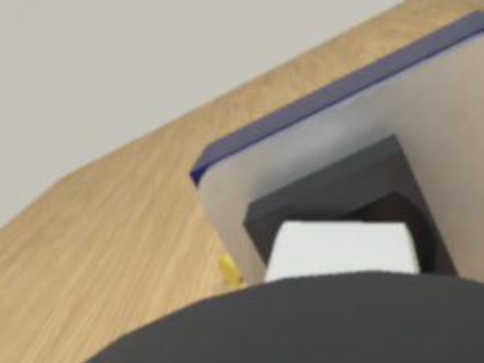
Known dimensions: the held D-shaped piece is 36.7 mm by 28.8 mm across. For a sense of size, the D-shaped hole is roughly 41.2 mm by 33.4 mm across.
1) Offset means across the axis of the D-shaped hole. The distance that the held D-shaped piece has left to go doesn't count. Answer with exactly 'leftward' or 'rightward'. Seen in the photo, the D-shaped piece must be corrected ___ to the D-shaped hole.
rightward
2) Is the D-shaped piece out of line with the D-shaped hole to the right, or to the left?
left
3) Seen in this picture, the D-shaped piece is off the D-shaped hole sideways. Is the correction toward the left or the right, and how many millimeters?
Toward the right, 4 mm
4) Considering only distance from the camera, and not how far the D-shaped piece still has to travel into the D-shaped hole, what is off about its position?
It is too close to the camera
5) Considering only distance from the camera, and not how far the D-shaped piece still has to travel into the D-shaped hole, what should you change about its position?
Move it farther from the camera
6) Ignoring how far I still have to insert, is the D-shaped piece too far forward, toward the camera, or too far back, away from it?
It's too far forward.
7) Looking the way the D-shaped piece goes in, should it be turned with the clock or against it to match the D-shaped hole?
Against it
